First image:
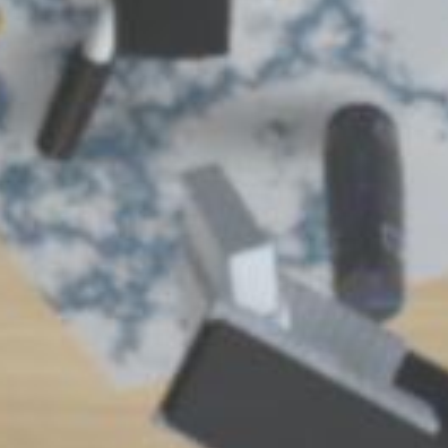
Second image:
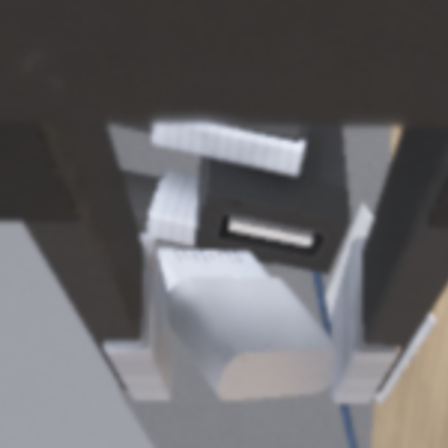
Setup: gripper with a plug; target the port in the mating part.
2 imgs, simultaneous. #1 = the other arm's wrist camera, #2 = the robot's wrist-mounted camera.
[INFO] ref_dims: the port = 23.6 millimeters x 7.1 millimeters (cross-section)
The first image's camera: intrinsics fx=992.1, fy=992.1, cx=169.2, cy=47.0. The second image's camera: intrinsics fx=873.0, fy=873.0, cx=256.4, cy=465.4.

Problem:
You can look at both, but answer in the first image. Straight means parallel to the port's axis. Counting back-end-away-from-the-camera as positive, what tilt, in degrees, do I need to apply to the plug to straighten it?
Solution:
-28 degrees

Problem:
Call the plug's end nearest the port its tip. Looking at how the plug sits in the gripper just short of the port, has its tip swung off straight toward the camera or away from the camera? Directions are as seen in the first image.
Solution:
Its tip has swung 28° toward the camera.

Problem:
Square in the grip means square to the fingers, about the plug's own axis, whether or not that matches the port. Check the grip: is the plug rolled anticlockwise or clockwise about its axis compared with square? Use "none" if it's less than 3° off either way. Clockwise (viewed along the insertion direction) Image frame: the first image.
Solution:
clockwise

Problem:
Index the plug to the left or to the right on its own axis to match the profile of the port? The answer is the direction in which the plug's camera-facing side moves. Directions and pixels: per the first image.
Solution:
left

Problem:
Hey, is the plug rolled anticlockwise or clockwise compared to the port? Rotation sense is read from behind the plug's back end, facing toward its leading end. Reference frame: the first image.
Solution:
clockwise

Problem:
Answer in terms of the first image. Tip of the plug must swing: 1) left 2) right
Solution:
2

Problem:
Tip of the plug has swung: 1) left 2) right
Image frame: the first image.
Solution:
1

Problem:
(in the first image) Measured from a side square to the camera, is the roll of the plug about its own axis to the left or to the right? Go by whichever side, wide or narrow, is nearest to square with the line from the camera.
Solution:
right

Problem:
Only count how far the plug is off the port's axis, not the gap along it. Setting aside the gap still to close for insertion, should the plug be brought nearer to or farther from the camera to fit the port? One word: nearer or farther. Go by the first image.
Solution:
farther

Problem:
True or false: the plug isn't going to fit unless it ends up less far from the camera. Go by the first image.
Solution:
False

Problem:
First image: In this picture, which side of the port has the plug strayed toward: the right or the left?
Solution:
It has strayed toward the right.
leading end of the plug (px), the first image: (222, 205)
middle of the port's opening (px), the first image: (165, 58)
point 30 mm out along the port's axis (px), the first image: (162, 242)
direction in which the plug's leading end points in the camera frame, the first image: [-0.10, -0.90, -0.43]
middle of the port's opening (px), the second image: (271, 236)
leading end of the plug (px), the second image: (198, 265)
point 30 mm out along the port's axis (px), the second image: (271, 333)
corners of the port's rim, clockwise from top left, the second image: (223, 213), (325, 234), (316, 258), (216, 238)
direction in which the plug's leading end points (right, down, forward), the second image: [-0.47, -0.69, 0.55]
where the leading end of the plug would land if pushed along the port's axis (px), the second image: (202, 195)
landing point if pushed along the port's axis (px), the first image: (225, 56)
